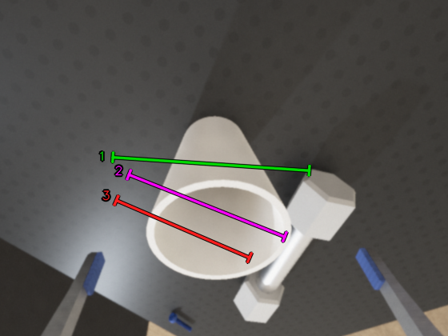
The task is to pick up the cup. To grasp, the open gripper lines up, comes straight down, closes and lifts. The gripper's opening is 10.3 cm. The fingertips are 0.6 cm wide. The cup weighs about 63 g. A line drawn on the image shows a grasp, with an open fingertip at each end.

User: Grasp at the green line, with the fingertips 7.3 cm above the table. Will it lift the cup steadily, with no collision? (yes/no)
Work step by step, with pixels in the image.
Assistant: Open fingertips: (112, 157) and (309, 170)
Way in: clear.
The fingers overlap it by 2.3 cm from their tips.
They meet a corner or a slope.
That's too steep for friction to hold.
Answer: no
